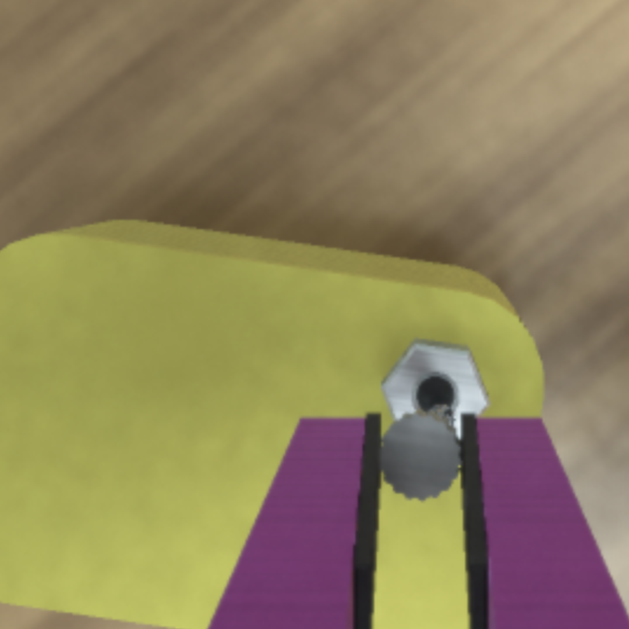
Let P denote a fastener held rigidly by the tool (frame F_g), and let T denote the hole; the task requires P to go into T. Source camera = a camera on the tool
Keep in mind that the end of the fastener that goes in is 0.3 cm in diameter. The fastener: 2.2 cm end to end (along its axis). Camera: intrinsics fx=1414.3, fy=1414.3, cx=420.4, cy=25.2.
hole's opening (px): (435, 396)
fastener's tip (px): (441, 418)
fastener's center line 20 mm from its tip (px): (421, 454)
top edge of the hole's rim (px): (435, 377)
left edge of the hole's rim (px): (416, 396)
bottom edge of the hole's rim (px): (435, 416)
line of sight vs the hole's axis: 9.3 degrees
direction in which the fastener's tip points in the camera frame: [0.10, 0.12, 0.99]
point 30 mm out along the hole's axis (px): (439, 456)
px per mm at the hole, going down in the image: 9.7
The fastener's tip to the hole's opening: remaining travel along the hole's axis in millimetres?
Unclear from nearly end-on: probably 3 to 19 mm. A side view would settle it.
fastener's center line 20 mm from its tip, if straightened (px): (444, 461)
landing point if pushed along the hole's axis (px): (440, 407)
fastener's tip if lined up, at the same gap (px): (436, 407)
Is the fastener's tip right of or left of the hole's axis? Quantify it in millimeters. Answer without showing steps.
right, 0.5 mm
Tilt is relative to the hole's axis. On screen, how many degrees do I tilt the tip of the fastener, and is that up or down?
1.6°, up
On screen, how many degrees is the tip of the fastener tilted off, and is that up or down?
1.6°, down
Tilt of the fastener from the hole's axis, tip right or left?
right
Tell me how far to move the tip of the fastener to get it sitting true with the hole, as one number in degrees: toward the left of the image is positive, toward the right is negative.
5.7°
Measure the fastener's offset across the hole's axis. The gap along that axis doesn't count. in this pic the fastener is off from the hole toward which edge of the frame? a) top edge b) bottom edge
b
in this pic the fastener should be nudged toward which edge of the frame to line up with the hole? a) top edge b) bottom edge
a
